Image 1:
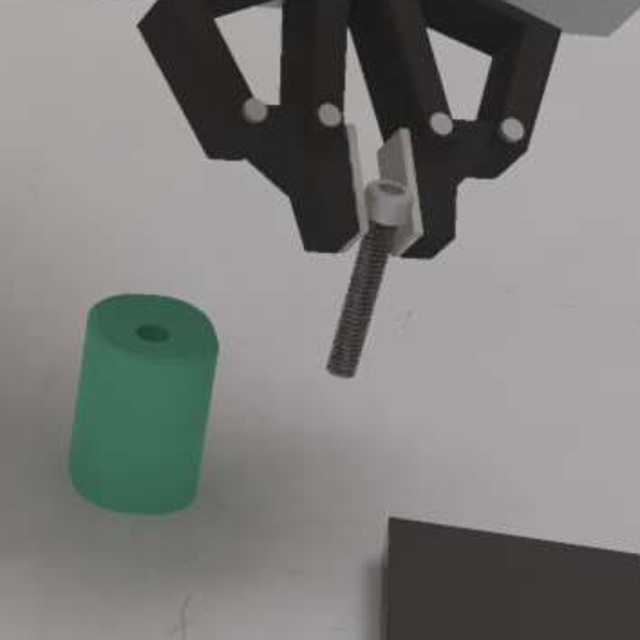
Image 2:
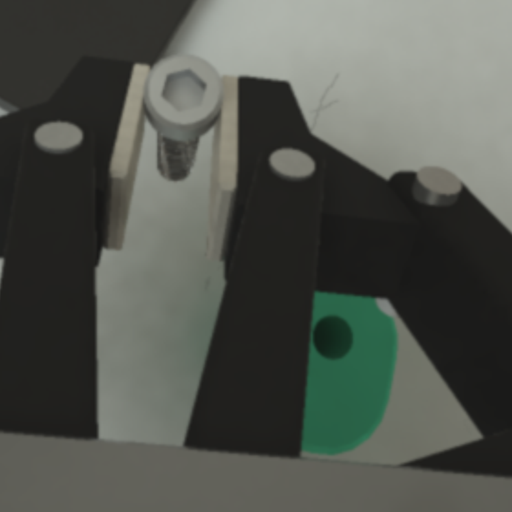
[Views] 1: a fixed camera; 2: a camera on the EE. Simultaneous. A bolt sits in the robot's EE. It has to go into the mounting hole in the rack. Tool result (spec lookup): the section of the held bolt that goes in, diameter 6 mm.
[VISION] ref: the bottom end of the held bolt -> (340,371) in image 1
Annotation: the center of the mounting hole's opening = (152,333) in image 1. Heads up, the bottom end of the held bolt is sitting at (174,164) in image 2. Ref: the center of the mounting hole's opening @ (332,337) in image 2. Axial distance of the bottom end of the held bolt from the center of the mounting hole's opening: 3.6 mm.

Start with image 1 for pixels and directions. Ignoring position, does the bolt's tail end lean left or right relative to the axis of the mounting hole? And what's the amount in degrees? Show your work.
Tip at (340,371)
30 mm back along its center line: (379,232)
If it were straight, that would be at (364,232)
The difference has a component of 14.7 px right
At about 5.39 px/mm, that's 14.7 / 5.39 = 2.7 mm
Its tail end leans asin(2.7 / 30) = 5° that way, so its tip points left
Answer: Right, 5 deg

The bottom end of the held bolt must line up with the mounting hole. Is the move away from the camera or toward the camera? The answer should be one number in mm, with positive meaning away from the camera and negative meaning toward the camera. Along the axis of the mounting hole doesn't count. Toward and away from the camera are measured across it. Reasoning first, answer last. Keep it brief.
Image 1: tip at (340,371), mounting hole at (152,333)
Image 2: tip at (174,164), mounting hole at (332,337)
Let g be the gap along the axis, d the offset away from image 1's camera, and s the offset to the right in image 1
s ≈ 36.7 mm
In image 1 it looks -2.1 mm out along the axis: 0.89 g + 0.46 d - 0.01 s = -2.1
In image 2 it looks -26.5 mm across the axis (down is positive): 0.88 d - 0.47 s = -26.5
Solving: g = 3.5 mm, d = -10.5 mm
Answer: 10.5

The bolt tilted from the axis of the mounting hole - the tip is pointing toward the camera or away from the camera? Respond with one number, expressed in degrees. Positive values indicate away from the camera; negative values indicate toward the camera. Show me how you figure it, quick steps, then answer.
If it were straight, the bolt would be seen about 62° from end-on
It's seen about 65° from end-on
Its tail end leans 65 - 62 = 3° away from the camera, so its tip points toward the camera
Answer: -3

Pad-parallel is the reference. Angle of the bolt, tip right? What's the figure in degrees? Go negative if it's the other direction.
0

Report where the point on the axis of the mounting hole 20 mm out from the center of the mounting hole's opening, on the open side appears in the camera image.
(166,242)

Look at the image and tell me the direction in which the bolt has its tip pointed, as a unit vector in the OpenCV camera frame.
[-0.18, 0.88, 0.43]

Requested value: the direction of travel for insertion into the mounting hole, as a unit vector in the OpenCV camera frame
[-0.09, 0.89, 0.46]

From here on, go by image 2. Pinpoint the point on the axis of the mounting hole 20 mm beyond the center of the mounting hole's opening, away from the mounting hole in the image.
(378,337)

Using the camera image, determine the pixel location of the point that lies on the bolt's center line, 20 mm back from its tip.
(178,132)

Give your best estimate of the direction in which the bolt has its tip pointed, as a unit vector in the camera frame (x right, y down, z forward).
[-0.11, 0.31, 0.94]

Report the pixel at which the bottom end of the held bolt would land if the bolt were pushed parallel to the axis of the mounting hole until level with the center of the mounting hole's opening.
(172,169)

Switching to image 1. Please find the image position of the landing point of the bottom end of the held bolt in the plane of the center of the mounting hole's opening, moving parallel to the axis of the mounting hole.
(337,388)
